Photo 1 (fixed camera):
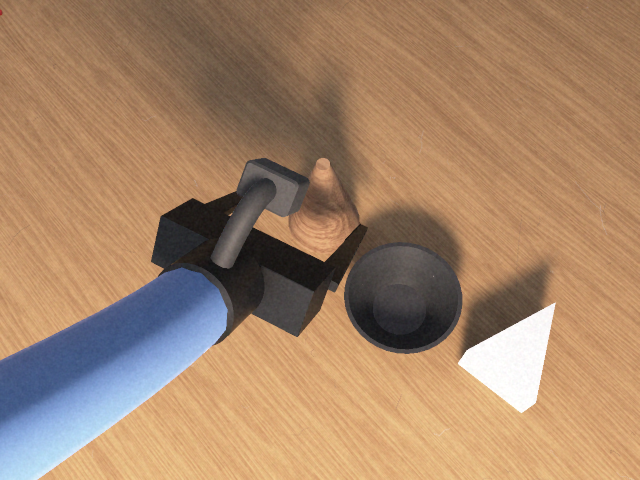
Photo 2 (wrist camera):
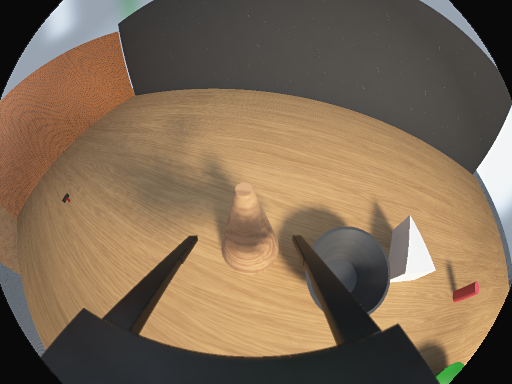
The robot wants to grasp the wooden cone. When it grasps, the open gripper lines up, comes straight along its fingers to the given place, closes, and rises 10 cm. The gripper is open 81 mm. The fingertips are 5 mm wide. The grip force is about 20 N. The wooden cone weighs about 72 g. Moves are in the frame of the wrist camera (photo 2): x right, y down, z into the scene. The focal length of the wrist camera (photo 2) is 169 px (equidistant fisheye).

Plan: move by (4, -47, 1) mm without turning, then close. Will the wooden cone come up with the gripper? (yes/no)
yes

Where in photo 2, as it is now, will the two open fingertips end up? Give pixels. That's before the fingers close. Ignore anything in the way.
(201, 183) and (297, 182)
